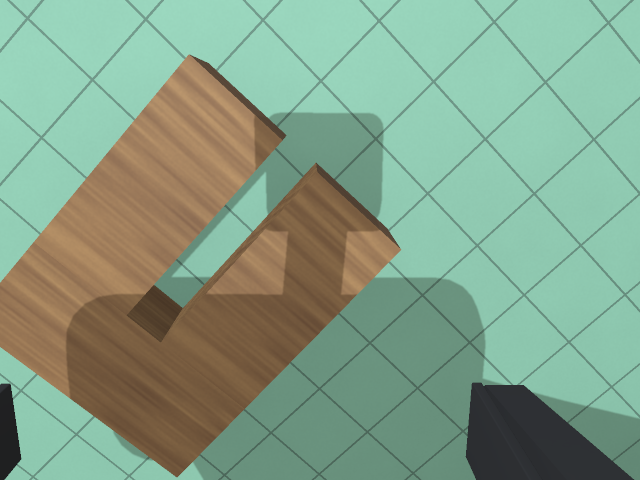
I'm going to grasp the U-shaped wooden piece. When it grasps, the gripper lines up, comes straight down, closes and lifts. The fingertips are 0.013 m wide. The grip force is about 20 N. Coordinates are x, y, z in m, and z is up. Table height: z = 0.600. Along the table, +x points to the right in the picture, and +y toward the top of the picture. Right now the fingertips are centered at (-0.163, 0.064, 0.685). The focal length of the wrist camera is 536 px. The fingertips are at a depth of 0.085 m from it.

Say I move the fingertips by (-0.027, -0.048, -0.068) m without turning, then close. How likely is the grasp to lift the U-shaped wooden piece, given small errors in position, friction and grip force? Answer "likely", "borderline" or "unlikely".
unlikely

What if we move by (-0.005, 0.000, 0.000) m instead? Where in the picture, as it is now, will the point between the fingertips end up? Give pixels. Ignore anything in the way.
(213, 420)

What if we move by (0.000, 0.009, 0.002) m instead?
(241, 371)

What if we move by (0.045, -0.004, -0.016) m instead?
(489, 385)
